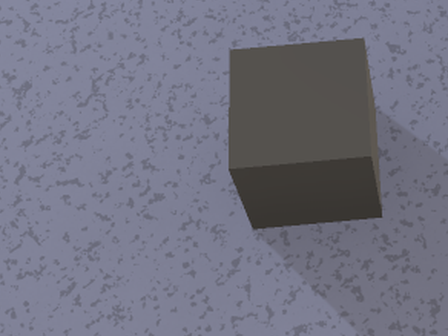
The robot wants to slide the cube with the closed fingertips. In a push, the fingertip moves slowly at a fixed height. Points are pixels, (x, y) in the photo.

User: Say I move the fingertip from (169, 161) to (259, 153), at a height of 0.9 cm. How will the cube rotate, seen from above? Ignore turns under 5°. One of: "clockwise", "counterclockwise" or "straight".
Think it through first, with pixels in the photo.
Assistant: In the photo, it goes mostly right.
The center of mass is at (307, 135). Projected to the push's height, it's at (311, 148).
The push's line passes through the center of mass.
Pushing right, through the center of mass, slides it with almost no turn.
Answer: straight
